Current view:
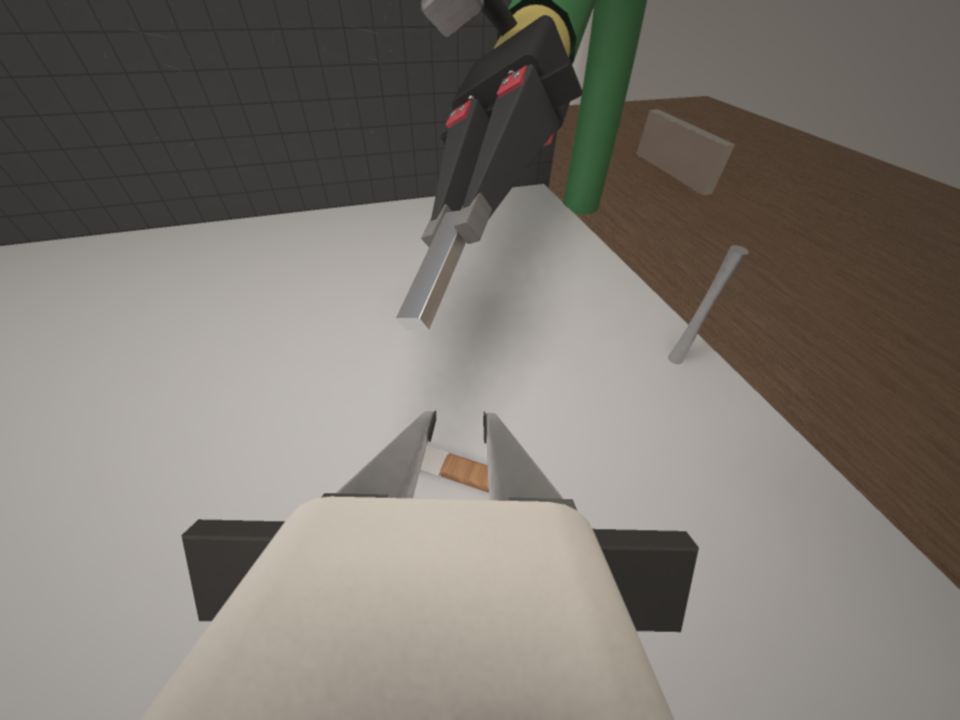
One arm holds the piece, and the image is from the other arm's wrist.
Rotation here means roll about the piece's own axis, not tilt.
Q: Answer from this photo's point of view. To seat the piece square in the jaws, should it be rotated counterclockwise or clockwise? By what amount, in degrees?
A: counterclockwise, 13°

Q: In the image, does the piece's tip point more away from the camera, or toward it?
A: toward
